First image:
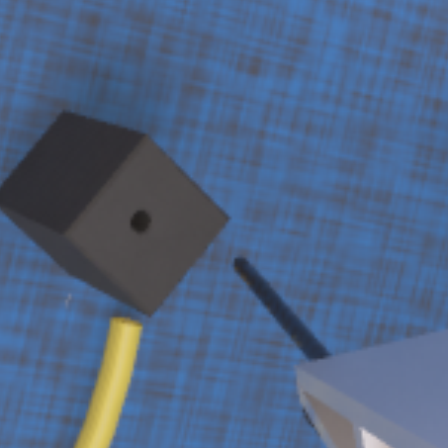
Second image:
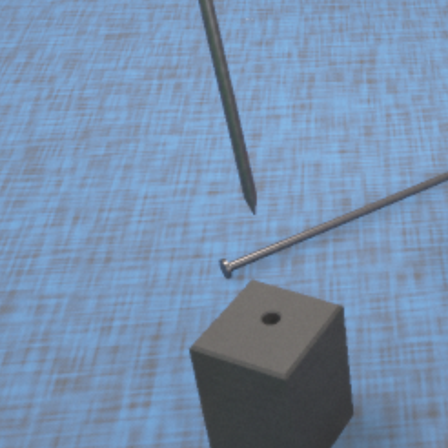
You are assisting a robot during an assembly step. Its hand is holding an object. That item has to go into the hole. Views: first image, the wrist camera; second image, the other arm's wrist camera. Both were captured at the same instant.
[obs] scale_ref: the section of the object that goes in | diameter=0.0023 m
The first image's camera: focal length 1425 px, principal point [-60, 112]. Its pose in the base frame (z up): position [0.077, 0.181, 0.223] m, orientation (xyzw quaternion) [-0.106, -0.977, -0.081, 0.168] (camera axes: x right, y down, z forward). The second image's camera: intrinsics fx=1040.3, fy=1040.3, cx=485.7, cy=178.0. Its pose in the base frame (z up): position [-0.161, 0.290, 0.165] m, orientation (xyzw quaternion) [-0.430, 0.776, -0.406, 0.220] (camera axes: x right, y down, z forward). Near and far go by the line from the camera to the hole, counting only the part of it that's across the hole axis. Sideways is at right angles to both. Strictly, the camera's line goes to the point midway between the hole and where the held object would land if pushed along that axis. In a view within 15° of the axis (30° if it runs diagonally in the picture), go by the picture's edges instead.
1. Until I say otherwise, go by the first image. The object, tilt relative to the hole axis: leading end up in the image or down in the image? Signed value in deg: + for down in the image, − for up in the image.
-9
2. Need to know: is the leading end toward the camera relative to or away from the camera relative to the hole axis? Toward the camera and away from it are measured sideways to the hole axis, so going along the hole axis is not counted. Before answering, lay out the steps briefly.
The first image: leading end at [235, 258], hole at [141, 222]
The second image: leading end at [254, 214], hole at [271, 317]
Let g be the gap along the axis, d the offset away from the first image's camera, and s the offset downward in the first image
s ≈ -0.2 mm
In the first image it looks 13.8 mm out along the axis: 0.51 g + 0.86 d = 13.8
In the second image it looks 18.0 mm out along the axis: 0.75 g - 0.63 d + 0.2 s = 18.0
Solving: g = 25.1 mm, d = 1.2 mm
So: Away
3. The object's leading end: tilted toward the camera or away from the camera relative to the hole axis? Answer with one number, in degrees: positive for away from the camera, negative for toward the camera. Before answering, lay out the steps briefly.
Leading end at [235, 258]
30 mm back along its center line: [293, 326]
If it were straight, that would be at [371, 313]
The difference has a component of 58.1 px toward the camera
At about 6.89 px/mm, that's 58.1 / 6.89 = 8.4 mm
Its tail end leans asin(8.4 / 30) = 16° that way, so its leading end points away from the camera
So: +16
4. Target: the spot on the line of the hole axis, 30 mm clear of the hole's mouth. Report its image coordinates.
[247, 265]
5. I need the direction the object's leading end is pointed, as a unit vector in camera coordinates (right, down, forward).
[-0.02, -0.17, 0.99]
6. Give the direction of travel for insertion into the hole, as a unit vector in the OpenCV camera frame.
[-0.35, -0.12, 0.93]
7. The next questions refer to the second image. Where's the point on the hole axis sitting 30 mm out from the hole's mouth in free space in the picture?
[251, 187]
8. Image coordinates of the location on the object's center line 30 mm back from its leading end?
[215, 45]
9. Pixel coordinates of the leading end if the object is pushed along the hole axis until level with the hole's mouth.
[270, 322]
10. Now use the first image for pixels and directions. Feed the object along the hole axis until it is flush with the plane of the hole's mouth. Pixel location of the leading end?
[148, 223]
